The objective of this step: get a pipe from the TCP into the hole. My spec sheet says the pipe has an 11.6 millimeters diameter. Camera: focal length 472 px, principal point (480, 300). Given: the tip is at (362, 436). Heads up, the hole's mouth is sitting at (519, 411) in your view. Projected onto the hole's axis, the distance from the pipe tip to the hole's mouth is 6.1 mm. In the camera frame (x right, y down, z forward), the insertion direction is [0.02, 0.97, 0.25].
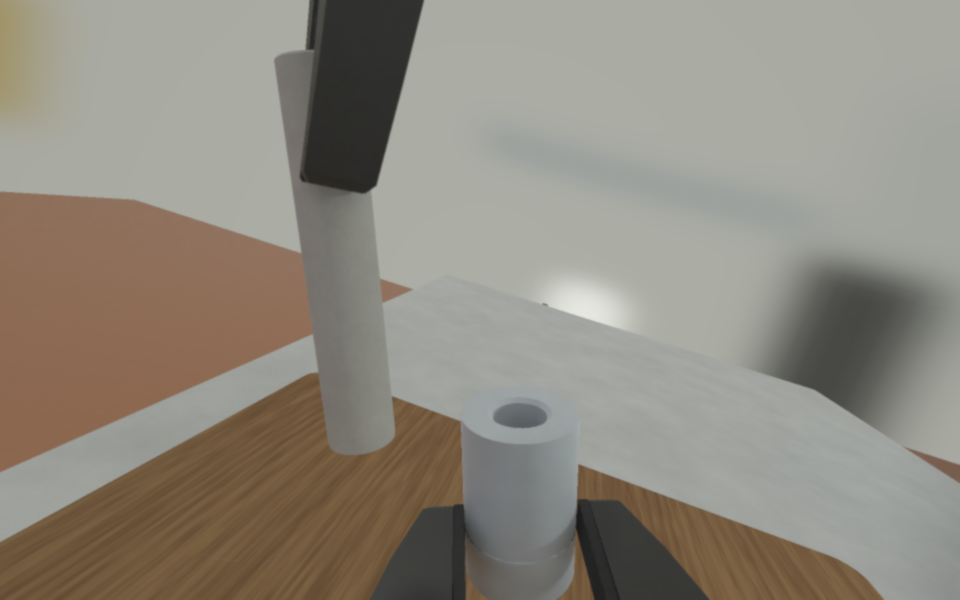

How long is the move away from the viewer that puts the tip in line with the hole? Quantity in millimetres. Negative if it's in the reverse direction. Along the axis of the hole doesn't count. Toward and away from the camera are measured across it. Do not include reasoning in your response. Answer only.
17
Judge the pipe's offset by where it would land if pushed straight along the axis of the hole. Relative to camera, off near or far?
Near
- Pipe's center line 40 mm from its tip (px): (334, 208)
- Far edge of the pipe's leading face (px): (367, 419)
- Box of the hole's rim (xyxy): [492, 399, 547, 425]
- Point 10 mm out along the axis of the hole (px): (519, 369)
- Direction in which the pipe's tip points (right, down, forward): [0.04, 0.96, 0.26]
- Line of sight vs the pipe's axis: 60°
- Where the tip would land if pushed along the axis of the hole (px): (365, 466)
